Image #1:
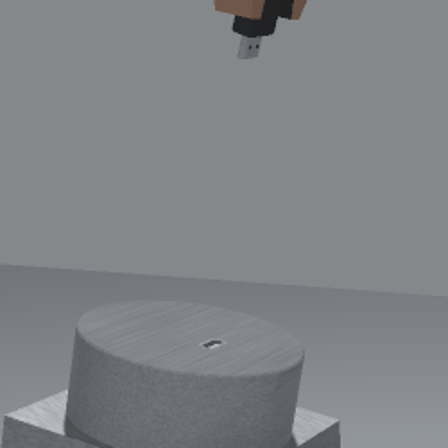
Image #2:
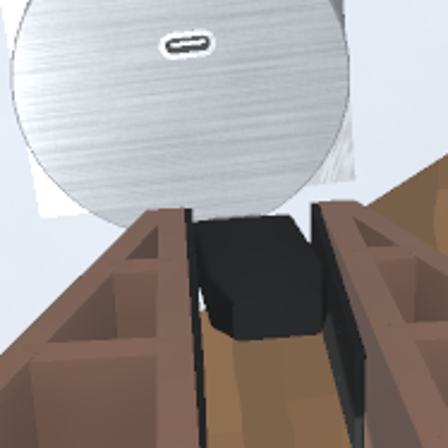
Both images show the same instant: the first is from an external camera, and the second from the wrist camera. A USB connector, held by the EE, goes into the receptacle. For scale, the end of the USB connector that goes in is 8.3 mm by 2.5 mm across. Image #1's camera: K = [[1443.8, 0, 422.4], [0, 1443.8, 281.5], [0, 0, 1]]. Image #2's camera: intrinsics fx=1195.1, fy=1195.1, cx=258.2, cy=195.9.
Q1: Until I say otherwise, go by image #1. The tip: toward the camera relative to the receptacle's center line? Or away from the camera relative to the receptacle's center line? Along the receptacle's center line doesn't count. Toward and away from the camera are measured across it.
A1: toward

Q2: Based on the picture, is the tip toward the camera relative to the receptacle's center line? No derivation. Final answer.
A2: yes

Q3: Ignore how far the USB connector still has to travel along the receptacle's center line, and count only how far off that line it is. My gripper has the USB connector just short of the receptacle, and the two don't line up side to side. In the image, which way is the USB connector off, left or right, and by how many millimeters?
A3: Left, 1.9 mm

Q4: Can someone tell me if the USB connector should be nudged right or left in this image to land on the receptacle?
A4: It should be nudged right.

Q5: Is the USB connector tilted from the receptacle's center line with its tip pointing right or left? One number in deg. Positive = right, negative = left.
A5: -4

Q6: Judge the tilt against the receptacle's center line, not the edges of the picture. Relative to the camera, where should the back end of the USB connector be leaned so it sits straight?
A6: Away from the camera
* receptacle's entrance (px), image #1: (212, 344)
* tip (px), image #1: (247, 57)
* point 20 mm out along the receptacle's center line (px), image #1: (222, 279)
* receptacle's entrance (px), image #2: (187, 44)
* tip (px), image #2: (234, 224)
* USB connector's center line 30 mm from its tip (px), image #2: (272, 305)
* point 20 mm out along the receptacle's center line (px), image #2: (190, 75)
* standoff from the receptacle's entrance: 85.3 mm
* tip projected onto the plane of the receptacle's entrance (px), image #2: (207, 43)
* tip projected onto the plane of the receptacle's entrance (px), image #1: (205, 346)
